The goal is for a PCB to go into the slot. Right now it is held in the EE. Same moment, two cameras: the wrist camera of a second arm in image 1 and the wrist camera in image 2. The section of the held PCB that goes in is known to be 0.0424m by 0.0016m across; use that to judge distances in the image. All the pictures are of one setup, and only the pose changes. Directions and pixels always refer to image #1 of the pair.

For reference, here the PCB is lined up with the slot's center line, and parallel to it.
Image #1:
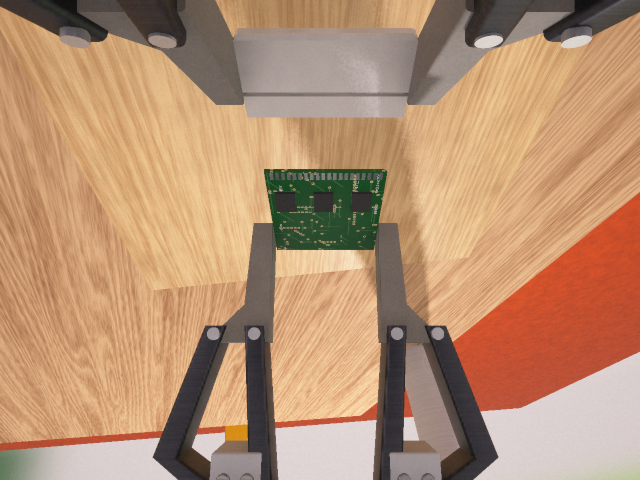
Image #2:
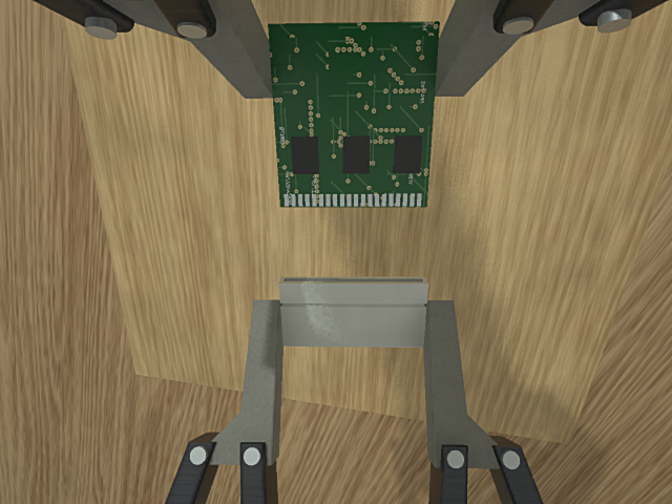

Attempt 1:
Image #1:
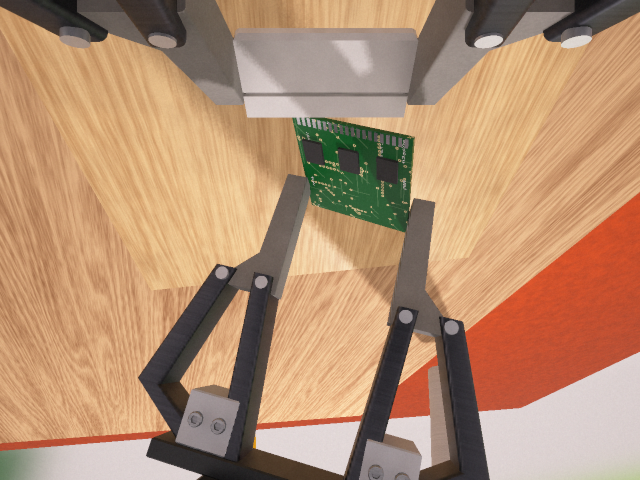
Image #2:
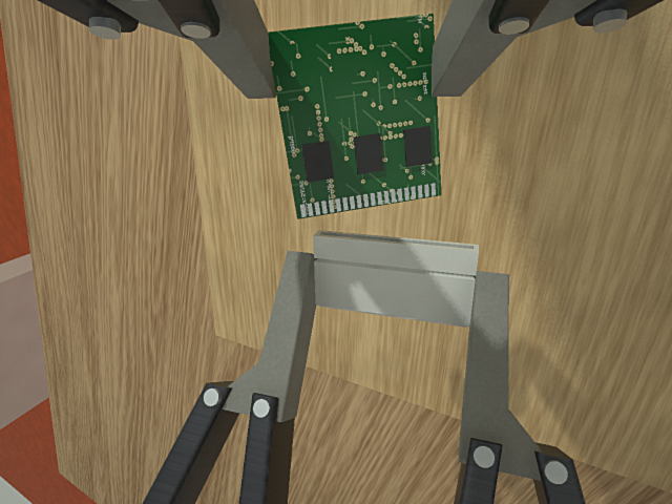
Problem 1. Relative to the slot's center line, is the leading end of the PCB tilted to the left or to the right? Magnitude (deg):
7 deg left

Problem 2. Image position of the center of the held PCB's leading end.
(349, 124)

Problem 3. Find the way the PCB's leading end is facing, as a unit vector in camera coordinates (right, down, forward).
[-0.12, -0.59, -0.80]

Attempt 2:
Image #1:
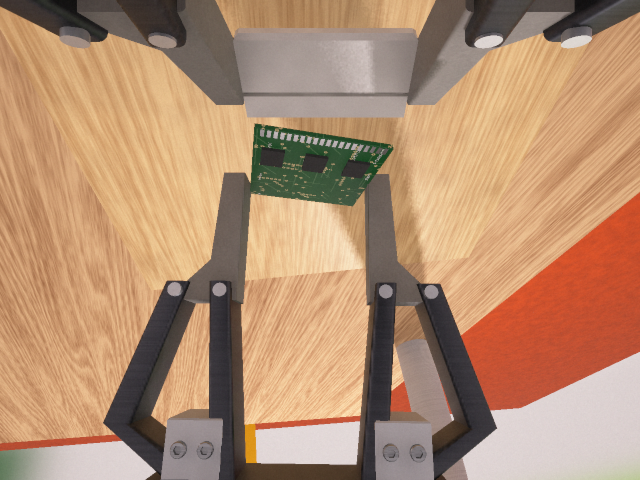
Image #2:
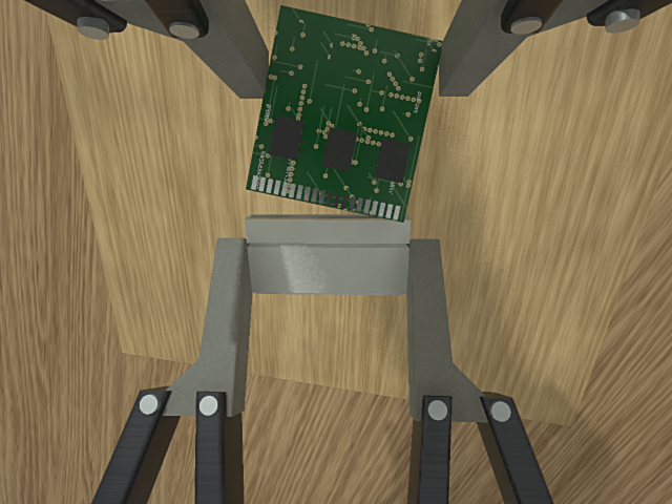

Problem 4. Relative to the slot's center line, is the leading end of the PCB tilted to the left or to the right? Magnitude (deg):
12 deg right

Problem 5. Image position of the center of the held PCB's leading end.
(326, 136)

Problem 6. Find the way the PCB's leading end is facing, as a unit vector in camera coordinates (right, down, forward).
[0.20, -0.30, -0.93]

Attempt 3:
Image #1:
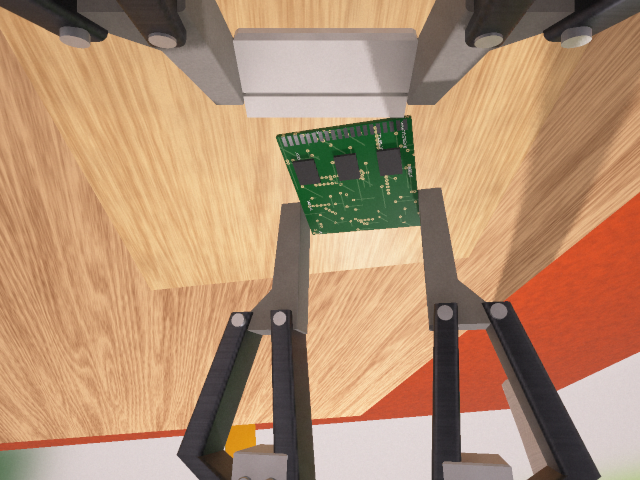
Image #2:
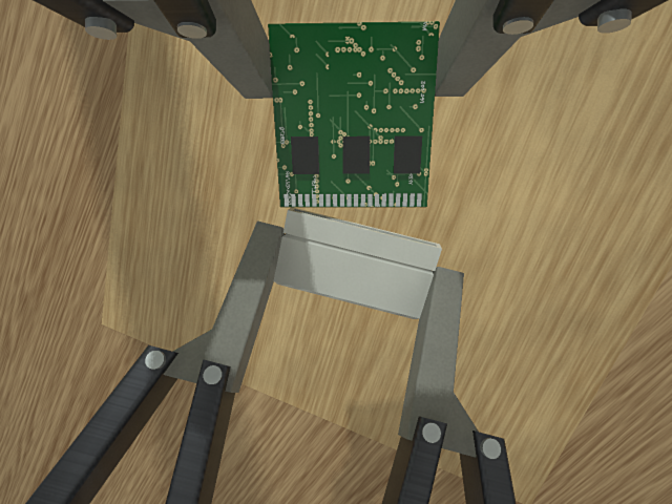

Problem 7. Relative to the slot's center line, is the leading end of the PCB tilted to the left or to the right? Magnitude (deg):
13 deg left

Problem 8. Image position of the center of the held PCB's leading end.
(340, 126)

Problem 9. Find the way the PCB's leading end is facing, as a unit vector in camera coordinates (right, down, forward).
[-0.23, -0.66, -0.72]

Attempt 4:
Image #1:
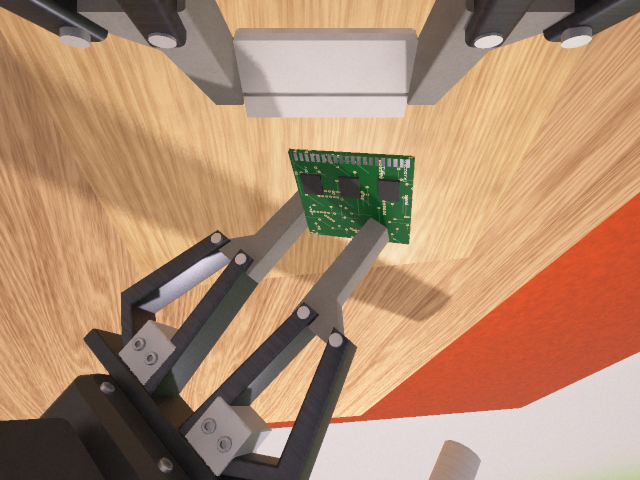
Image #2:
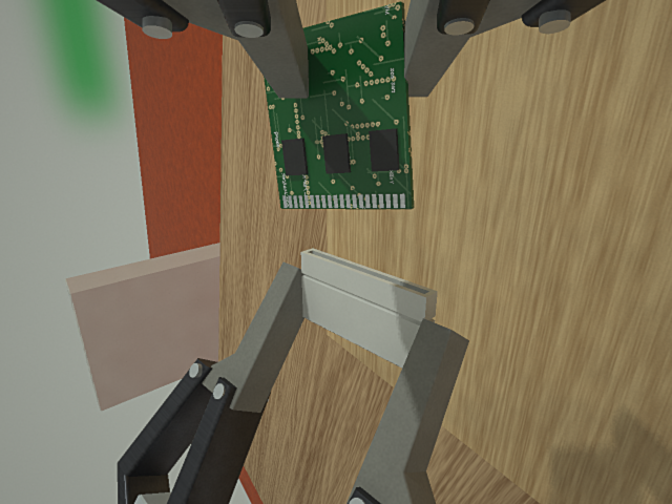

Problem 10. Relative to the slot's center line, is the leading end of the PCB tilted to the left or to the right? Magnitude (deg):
7 deg left

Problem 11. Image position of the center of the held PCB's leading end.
(349, 153)

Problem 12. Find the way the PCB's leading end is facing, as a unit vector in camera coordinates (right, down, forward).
[-0.13, -0.59, -0.80]

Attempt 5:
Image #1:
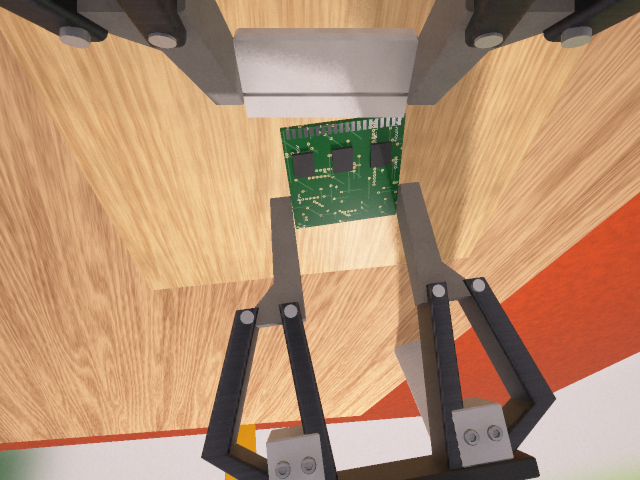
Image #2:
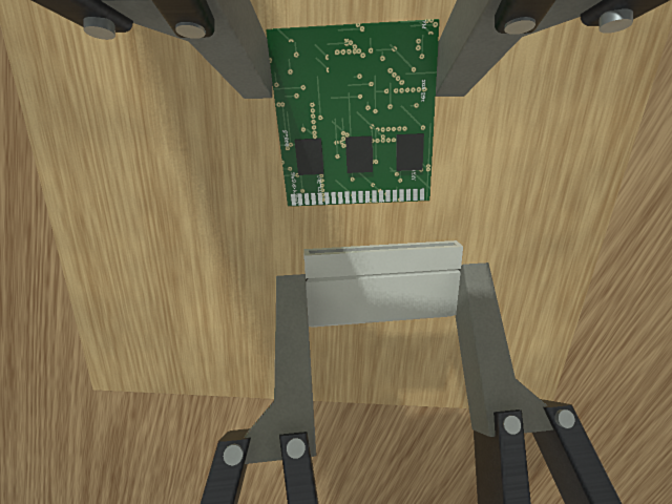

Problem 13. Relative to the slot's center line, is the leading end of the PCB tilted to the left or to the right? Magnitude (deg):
3 deg left

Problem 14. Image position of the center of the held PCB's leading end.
(343, 120)

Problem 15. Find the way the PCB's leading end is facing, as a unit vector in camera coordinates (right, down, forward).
[-0.06, -0.68, -0.73]
